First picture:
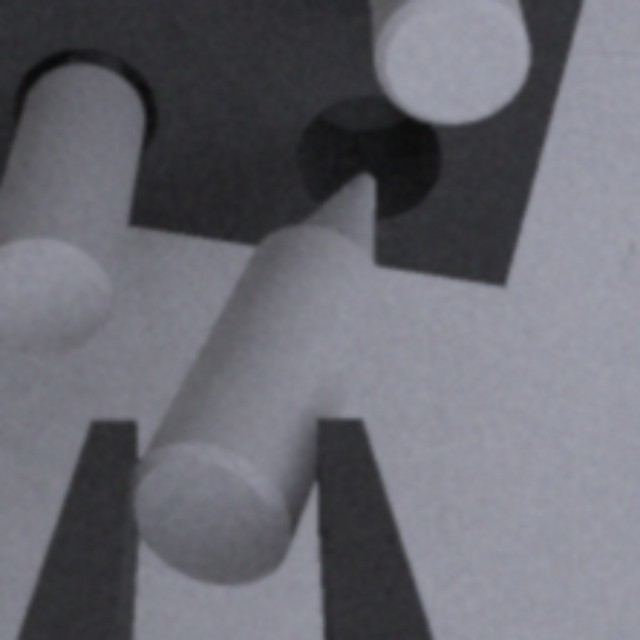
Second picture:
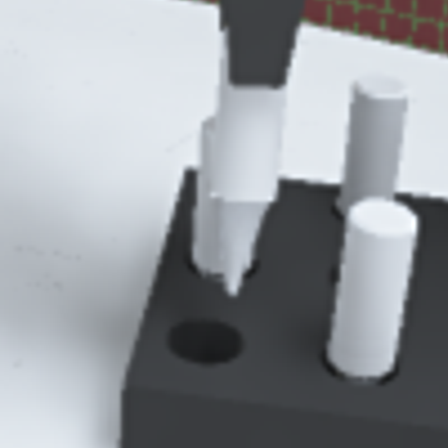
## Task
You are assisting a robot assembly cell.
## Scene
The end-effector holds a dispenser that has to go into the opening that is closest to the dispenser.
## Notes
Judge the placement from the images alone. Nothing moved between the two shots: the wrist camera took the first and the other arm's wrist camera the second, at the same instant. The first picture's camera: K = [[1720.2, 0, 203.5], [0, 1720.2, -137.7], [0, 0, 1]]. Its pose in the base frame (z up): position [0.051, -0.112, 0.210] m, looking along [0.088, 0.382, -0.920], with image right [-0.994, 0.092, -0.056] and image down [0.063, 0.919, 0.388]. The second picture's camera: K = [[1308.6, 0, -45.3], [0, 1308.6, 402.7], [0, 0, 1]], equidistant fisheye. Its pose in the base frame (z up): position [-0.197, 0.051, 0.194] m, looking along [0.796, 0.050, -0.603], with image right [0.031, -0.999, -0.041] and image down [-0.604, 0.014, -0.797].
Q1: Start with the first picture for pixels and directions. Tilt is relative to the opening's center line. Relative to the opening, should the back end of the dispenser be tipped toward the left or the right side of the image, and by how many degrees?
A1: Toward the right side, 15 degrees
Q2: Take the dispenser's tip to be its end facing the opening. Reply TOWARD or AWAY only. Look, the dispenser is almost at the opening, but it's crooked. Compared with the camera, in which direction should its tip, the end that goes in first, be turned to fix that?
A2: TOWARD
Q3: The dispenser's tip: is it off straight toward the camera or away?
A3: Away, by 4°.
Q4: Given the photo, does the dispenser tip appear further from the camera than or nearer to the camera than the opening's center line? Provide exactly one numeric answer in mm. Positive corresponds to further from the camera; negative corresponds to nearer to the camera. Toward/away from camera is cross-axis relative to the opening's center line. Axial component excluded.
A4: -5
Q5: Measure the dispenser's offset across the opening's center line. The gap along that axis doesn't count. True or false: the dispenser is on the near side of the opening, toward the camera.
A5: True
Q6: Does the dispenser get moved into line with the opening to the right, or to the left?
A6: right
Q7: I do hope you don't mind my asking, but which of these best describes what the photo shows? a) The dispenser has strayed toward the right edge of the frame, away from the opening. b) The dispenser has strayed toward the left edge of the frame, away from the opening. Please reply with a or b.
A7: b
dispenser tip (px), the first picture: [364, 182]
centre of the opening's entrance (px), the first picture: [369, 159]
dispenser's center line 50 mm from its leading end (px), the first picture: [240, 447]
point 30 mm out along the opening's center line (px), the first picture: [377, 307]
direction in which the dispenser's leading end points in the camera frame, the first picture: [0.31, -0.32, 0.89]
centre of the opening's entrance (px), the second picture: [205, 341]
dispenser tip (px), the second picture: [231, 291]
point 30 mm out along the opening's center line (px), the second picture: [214, 228]
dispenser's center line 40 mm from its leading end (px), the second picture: [249, 117]
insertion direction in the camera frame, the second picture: [0.04, 0.80, 0.60]
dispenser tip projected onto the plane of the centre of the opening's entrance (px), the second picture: [227, 339]
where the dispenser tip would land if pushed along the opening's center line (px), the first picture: [361, 123]
